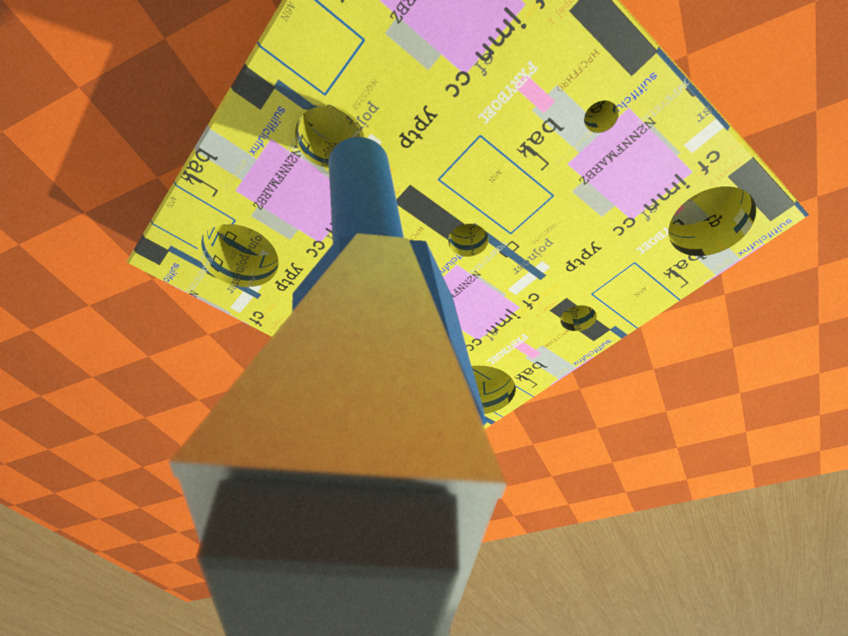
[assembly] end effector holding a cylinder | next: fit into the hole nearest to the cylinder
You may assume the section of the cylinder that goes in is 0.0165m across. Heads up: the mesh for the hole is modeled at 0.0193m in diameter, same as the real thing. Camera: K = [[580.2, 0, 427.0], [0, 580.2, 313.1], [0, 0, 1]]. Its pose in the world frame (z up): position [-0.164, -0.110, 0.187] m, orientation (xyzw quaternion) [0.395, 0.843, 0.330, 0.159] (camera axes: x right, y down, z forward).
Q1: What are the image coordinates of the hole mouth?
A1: (327, 140)
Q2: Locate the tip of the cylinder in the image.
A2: (358, 161)
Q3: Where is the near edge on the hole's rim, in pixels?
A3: (334, 110)
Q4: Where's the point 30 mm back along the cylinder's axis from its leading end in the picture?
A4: (366, 222)
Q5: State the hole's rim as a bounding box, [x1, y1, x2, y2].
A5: [294, 108, 360, 170]
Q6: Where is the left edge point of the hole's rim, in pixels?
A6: (294, 130)
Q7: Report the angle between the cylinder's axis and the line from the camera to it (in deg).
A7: 29°
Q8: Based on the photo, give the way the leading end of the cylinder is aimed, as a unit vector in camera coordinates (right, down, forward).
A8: [-0.15, -0.68, 0.72]
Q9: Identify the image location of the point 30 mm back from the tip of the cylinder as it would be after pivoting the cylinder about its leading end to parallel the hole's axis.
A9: (346, 222)
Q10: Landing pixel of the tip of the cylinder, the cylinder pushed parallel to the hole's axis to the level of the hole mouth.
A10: (362, 142)
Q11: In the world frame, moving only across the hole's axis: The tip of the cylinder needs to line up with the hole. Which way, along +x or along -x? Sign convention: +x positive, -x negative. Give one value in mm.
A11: 6
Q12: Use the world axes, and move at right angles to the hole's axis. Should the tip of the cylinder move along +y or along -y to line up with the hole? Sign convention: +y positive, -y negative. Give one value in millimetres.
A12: -8
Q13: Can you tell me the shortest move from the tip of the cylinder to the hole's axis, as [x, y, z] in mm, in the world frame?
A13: [6.0, -8.1, 0.0]
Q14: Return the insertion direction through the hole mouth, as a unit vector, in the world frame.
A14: [0.00, 0.00, -1.00]
